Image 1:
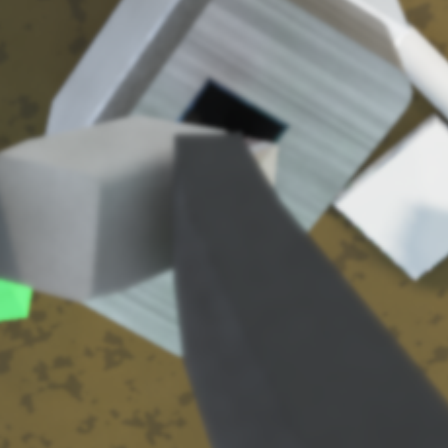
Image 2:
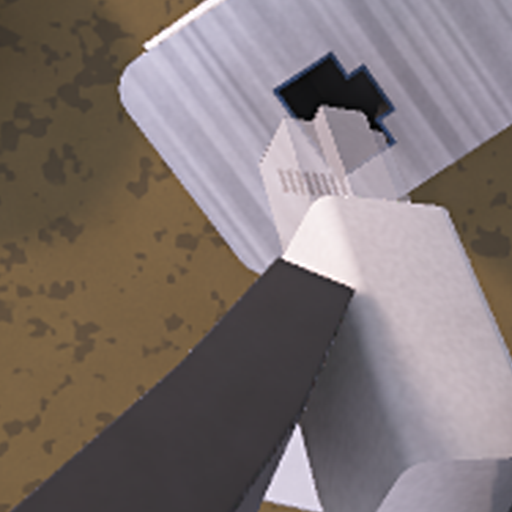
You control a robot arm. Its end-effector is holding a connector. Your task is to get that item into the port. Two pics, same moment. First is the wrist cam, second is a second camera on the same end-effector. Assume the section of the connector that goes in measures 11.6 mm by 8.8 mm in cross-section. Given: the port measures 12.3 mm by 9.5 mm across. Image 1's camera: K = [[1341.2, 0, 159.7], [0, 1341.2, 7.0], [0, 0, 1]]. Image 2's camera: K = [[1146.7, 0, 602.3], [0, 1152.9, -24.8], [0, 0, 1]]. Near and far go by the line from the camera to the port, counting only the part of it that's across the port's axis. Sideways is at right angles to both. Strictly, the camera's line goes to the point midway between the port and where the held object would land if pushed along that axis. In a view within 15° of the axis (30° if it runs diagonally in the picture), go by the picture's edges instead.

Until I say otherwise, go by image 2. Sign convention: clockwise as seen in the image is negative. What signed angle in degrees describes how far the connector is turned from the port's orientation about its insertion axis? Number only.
33
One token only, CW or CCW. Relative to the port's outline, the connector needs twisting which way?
CW
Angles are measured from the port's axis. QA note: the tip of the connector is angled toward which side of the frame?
Left
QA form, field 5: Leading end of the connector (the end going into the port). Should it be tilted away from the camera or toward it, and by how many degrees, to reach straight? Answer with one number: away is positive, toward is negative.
18°
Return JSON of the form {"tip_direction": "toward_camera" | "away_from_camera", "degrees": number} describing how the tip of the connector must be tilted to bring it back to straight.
{"tip_direction": "away_from_camera", "degrees": 18}
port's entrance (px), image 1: (232, 124)
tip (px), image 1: (235, 162)
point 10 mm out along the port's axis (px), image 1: (234, 159)
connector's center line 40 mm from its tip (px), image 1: (59, 219)
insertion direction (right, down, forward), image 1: [0.02, -0.37, 0.93]
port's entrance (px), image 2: (334, 116)
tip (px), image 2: (321, 146)
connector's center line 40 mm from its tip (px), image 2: (433, 471)
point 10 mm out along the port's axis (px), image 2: (323, 141)
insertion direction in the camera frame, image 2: [-0.11, -0.15, 0.98]
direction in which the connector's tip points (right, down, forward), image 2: [-0.41, -0.56, 0.72]
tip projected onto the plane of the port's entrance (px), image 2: (334, 118)
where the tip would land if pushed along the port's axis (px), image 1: (232, 122)
